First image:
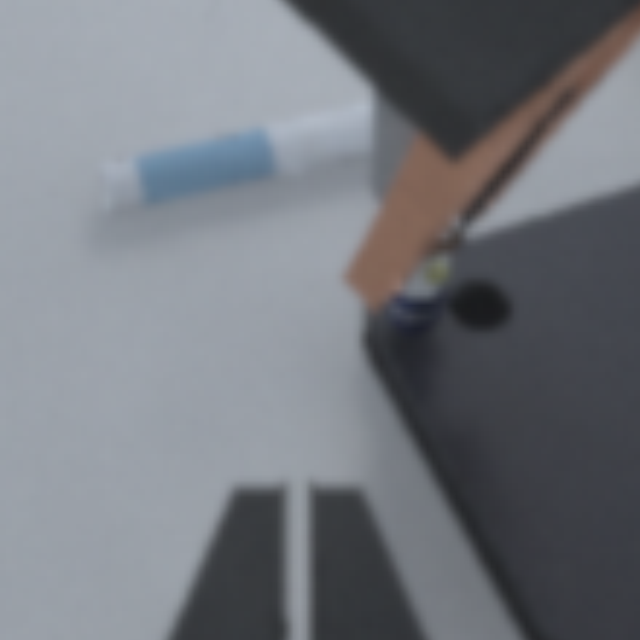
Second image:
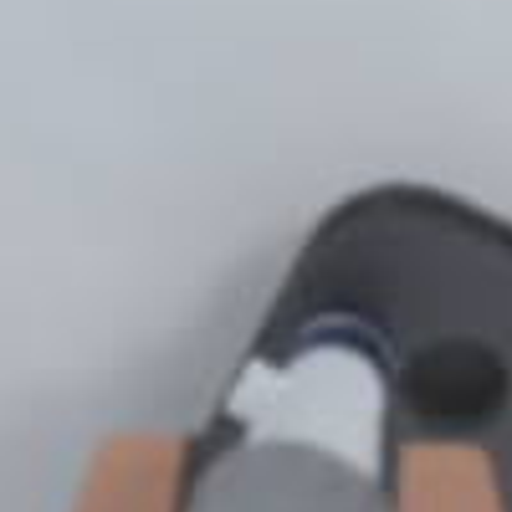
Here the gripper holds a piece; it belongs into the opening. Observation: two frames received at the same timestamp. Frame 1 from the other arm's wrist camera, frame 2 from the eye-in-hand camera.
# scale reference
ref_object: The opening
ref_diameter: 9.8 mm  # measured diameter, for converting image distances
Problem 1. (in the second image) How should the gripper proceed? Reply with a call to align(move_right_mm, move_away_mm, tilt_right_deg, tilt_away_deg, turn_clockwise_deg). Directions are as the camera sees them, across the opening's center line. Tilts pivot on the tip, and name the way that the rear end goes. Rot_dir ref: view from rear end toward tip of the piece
align(9.8, 5.3, 4, 0, 0)
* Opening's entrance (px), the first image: (479, 305)
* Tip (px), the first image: (414, 311)
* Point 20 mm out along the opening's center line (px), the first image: (495, 221)
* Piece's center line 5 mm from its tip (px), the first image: (415, 292)
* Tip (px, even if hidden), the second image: (346, 342)
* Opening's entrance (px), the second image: (454, 388)
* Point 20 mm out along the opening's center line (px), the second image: (453, 508)
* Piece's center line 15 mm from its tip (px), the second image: (321, 426)
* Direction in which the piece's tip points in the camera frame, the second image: [0.12, -0.30, 0.95]
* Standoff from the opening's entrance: 2.8 mm
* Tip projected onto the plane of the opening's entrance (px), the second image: (348, 328)
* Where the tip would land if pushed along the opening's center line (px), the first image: (412, 322)
